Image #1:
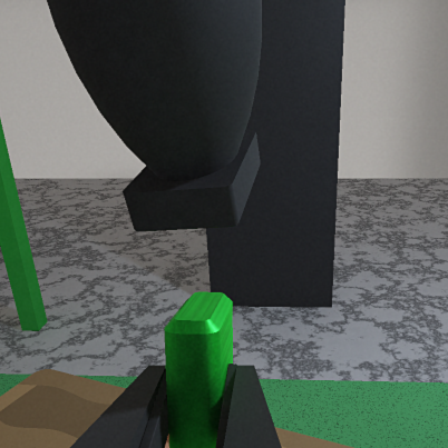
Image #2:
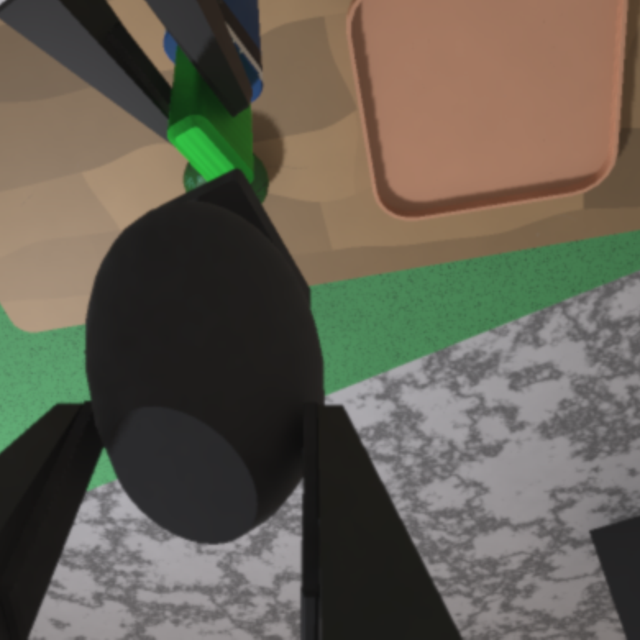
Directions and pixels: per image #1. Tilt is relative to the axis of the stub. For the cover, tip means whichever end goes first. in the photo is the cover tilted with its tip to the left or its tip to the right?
right
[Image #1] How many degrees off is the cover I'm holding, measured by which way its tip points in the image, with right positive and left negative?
10°
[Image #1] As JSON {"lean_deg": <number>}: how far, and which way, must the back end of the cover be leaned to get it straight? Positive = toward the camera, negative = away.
{"lean_deg": -18}
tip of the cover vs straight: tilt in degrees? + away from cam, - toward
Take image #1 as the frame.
+18°
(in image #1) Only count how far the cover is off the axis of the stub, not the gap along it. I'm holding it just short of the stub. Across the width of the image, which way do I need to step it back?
To the left.
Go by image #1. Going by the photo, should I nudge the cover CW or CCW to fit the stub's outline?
Nudge it 5° CCW.
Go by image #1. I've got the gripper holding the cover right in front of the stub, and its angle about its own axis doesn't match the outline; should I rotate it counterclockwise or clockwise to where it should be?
Rotate it 5° counterclockwise.
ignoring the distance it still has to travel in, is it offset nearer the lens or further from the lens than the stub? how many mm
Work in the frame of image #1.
further from the lens, 9 mm
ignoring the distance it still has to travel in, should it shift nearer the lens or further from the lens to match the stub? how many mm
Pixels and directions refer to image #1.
nearer the lens, 9 mm
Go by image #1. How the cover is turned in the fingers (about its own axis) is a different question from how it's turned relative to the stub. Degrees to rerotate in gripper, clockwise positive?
+27°
